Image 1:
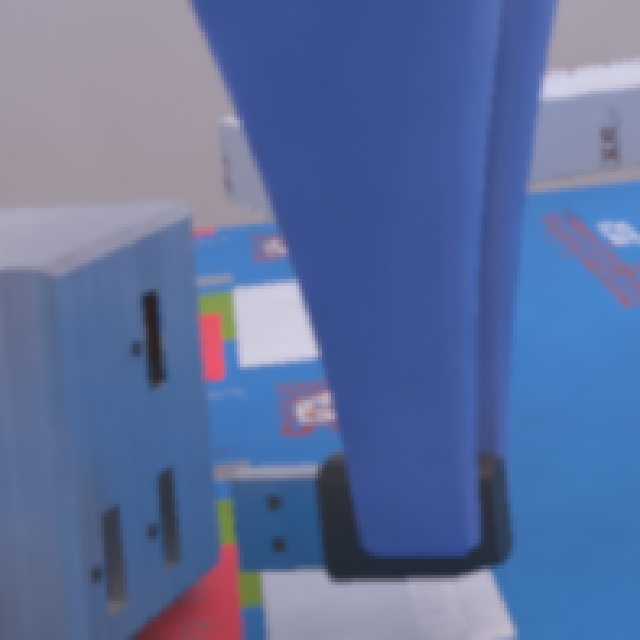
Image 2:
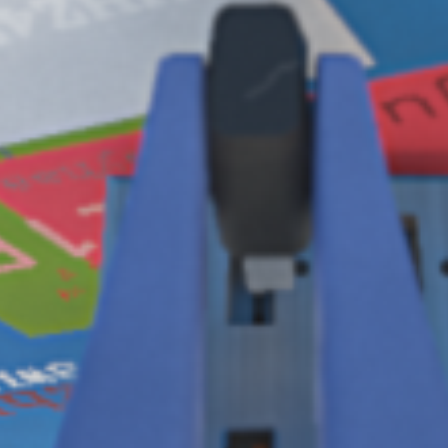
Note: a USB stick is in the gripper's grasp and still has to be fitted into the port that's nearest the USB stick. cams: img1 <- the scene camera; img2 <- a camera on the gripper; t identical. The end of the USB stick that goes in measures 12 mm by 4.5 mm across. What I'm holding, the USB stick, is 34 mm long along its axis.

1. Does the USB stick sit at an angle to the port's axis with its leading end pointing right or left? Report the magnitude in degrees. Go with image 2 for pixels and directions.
right, 2°

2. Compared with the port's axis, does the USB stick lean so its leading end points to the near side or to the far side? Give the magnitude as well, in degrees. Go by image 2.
far side, 1°

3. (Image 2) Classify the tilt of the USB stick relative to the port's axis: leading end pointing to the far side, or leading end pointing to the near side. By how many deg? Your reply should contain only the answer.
far side, 1°
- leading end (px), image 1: (239, 519)
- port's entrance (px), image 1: (169, 518)
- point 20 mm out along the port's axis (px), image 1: (315, 517)
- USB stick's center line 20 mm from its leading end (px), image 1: (391, 514)
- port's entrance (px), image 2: (250, 268)
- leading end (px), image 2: (270, 232)
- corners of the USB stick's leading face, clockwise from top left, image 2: (248, 177), (292, 176), (294, 290), (247, 291)
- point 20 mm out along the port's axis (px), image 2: (249, 188)
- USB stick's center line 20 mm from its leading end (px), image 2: (262, 145)
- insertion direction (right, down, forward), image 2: [0.00, 0.53, 0.85]
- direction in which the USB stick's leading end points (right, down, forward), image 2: [0.04, 0.52, 0.86]
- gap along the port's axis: 11 mm
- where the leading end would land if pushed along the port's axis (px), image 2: (270, 272)
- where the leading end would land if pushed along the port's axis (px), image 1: (162, 520)
